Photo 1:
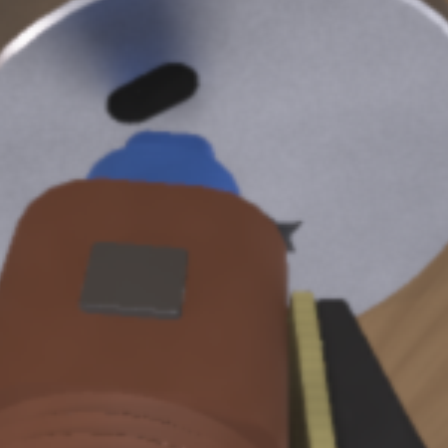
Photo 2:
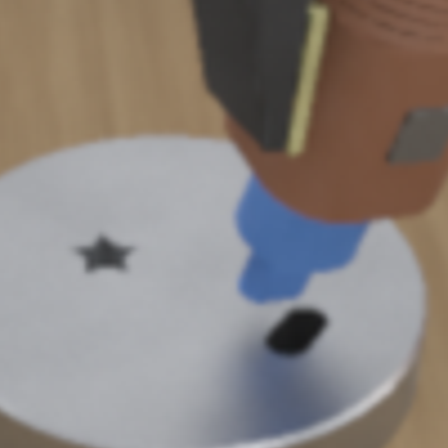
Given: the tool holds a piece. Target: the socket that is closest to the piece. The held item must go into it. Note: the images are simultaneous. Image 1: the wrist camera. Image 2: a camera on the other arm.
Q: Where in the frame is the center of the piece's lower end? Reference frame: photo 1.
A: (169, 150)
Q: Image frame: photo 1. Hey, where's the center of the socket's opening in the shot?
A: (152, 94)
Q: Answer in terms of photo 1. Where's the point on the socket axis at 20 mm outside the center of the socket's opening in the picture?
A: (170, 205)
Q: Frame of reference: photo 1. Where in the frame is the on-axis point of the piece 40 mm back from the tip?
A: (135, 372)
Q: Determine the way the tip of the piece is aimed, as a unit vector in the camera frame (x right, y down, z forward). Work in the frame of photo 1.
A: [0.08, -0.50, 0.86]
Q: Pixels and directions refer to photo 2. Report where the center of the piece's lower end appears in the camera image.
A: (270, 288)
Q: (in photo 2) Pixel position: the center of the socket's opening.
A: (297, 331)
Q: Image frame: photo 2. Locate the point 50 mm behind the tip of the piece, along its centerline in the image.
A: (389, 25)
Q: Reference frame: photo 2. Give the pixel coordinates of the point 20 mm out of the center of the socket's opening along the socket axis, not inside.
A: (307, 225)
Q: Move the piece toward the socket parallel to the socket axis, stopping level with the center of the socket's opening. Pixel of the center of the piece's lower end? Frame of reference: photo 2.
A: (268, 313)
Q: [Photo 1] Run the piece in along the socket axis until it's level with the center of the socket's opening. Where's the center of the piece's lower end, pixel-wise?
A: (165, 125)
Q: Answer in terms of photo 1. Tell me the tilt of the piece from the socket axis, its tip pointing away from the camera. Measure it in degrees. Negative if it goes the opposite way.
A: 11.4
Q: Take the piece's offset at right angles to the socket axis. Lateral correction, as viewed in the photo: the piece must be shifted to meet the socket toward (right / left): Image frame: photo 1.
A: Left
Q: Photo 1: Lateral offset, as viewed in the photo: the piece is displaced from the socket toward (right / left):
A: Right
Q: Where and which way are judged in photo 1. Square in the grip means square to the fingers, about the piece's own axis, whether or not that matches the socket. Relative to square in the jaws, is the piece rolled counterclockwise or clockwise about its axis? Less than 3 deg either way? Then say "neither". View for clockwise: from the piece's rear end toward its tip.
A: neither
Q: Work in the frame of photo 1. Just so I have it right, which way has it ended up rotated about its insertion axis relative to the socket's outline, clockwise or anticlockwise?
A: Clockwise
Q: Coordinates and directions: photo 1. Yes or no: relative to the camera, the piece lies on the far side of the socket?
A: Yes
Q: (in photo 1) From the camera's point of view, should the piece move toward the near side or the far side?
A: Toward the near side.
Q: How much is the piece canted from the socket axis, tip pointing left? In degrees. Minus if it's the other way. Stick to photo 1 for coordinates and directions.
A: -10.1
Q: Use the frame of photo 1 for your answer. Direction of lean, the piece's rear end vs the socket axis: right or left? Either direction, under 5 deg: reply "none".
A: Left
